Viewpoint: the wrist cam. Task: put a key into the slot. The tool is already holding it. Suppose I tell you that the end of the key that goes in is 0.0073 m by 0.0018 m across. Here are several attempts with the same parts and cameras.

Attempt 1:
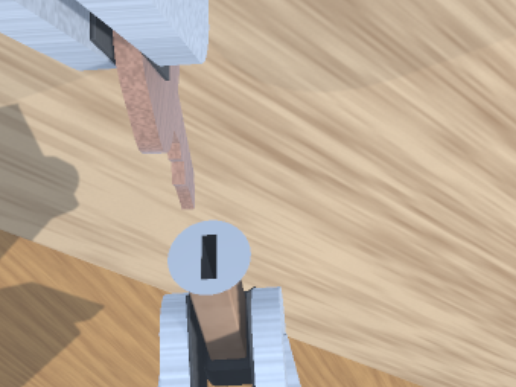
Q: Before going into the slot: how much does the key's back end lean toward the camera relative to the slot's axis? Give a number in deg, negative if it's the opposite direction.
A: -1

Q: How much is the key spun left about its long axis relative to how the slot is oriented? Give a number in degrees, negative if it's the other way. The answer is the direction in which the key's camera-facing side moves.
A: 2

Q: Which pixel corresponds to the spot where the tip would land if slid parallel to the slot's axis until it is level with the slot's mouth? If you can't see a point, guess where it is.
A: (199, 241)

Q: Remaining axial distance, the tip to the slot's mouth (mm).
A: 11.1 mm

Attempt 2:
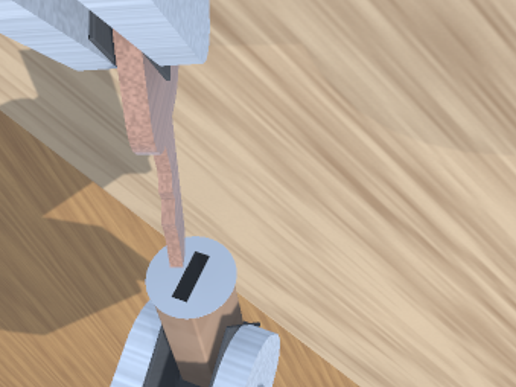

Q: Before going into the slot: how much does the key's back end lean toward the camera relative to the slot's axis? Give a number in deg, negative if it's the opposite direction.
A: -15

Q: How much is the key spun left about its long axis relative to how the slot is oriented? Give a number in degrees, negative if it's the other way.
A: -22

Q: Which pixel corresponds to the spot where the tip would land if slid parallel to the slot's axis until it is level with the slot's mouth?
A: (181, 275)

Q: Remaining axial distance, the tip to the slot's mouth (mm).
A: 3.9 mm

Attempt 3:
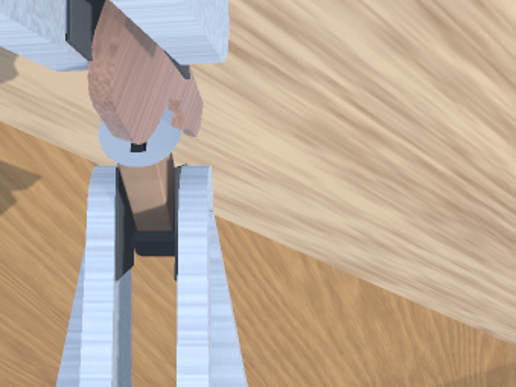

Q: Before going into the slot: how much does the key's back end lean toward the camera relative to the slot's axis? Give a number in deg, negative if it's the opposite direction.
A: 10

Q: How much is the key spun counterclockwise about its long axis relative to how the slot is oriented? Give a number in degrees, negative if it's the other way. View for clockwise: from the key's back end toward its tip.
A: -17

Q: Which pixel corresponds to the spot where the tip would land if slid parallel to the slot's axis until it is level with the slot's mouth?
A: (193, 131)

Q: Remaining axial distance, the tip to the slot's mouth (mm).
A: 0.4 mm
